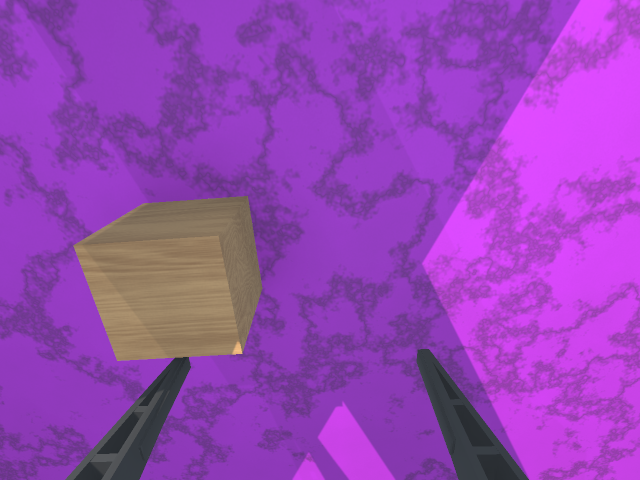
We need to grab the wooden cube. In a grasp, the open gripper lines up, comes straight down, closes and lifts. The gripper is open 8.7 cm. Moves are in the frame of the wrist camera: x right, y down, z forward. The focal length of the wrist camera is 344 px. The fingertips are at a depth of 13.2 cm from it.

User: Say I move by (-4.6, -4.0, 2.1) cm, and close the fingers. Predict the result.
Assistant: It's held firmly, and lifts cleanly.

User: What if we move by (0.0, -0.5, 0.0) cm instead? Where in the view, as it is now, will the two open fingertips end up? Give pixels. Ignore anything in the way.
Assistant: (189, 348) and (416, 342)

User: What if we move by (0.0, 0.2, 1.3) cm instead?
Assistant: (201, 355) and (408, 350)

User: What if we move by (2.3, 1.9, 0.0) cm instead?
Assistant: (249, 411) and (476, 406)
